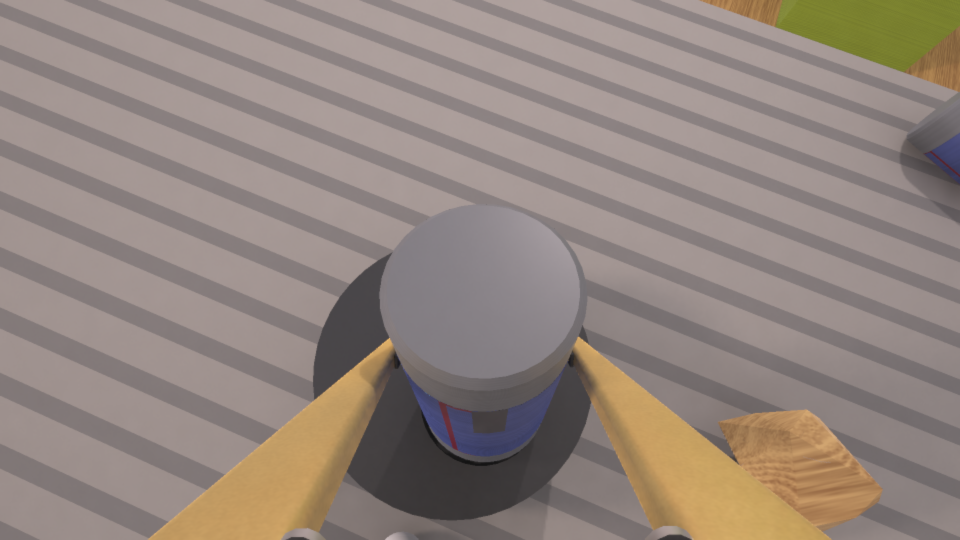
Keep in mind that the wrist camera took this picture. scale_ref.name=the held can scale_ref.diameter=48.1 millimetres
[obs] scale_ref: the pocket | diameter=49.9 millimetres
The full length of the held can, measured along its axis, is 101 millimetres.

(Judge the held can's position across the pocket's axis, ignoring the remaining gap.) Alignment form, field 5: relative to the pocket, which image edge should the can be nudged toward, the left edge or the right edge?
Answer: Left edge

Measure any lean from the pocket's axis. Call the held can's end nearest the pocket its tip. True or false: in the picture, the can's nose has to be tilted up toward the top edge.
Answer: True

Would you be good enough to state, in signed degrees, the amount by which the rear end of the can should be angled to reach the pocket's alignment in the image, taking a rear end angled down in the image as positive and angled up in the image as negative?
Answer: +10°

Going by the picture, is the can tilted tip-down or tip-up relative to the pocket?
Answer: tip-down

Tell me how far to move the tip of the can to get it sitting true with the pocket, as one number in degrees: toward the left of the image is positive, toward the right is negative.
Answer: 4°
